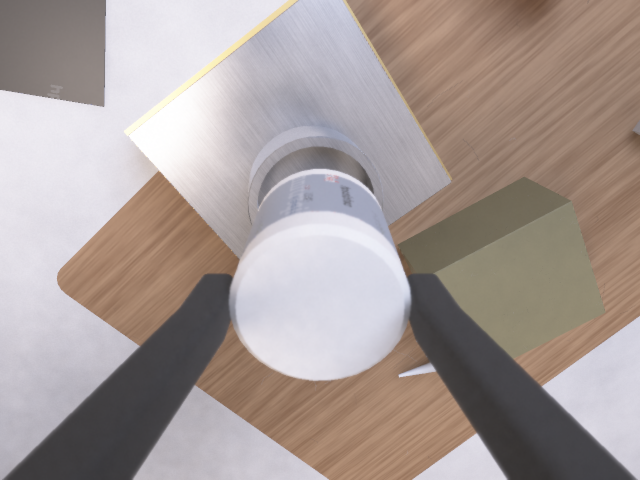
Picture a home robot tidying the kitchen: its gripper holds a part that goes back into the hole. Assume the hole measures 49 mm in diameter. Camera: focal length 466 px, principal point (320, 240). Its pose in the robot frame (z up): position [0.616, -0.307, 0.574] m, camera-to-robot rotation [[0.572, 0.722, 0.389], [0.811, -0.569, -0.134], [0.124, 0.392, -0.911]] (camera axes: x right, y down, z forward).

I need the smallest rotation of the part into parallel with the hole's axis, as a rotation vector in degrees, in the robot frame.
[-6, 4, 0]

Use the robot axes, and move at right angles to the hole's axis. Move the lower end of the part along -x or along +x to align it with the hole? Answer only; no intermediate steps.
+x

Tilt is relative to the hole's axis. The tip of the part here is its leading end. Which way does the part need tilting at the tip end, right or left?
Left

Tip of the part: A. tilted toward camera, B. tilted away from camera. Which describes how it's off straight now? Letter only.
B

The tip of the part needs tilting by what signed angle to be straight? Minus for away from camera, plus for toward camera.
+2°

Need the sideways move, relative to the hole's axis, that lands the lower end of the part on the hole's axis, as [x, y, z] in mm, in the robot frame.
[1.2, 1.8, 0.0]

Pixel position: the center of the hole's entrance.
(316, 205)

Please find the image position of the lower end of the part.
(320, 230)

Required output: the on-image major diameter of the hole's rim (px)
117 px

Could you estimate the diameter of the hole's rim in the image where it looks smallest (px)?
110 px

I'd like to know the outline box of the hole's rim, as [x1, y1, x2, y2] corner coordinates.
[257, 146, 374, 258]

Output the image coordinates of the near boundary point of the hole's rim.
(297, 149)

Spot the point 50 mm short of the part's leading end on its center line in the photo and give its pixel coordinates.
(320, 302)

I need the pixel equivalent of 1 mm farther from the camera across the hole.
2.3

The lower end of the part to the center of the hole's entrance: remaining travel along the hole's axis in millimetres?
27.8 mm

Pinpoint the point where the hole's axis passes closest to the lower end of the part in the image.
(325, 230)

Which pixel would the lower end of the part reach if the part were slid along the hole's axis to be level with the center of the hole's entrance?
(311, 205)

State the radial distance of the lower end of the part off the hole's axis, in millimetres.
2.2 mm
